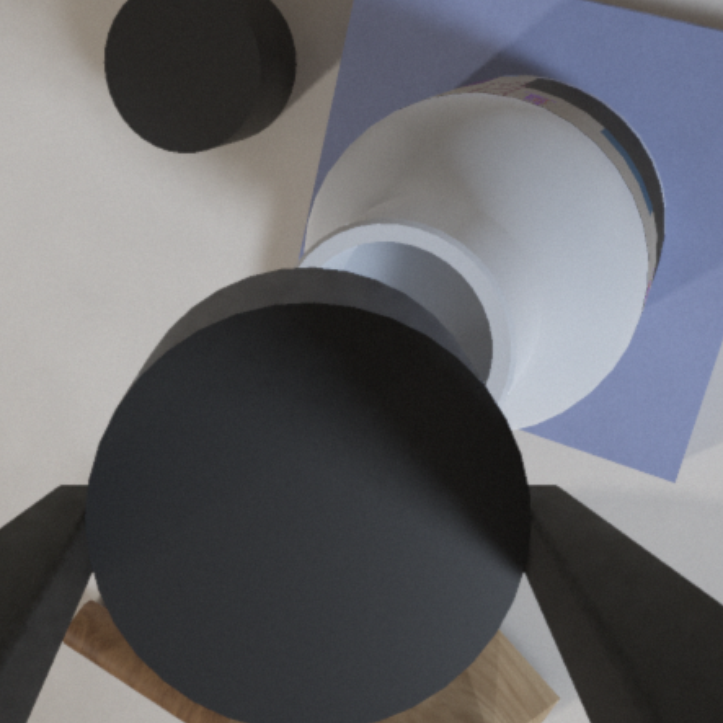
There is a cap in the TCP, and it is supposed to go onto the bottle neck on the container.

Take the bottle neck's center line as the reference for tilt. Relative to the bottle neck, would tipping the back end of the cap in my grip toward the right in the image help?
No
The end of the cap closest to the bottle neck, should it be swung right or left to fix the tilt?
It should be swung right.
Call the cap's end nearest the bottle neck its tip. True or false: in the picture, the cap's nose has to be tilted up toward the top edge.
True
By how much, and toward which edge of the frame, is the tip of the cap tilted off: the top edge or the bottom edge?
5.6° toward the bottom edge
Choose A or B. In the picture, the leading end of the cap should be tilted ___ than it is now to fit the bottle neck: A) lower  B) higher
B
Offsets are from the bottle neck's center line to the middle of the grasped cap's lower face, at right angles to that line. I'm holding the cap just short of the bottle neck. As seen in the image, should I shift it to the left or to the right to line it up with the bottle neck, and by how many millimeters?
To the left, 2.5 mm
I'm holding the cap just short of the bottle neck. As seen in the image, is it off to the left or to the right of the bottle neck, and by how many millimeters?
To the right, 2.5 mm
